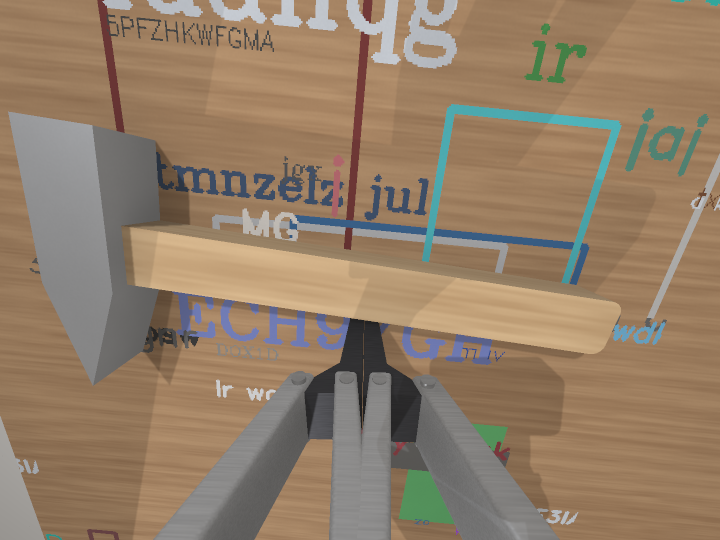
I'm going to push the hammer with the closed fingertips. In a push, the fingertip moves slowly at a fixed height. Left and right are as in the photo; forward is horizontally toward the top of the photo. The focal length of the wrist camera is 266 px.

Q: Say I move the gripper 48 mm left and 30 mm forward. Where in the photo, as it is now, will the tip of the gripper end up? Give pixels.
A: (256, 274)

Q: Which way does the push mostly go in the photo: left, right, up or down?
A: left

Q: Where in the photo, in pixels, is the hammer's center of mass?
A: (136, 244)

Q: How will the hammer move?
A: It slides, and turns counterclockwise by about 15° (seen from above).

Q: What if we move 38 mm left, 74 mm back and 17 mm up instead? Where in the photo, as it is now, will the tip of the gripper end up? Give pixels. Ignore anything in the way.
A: (286, 486)
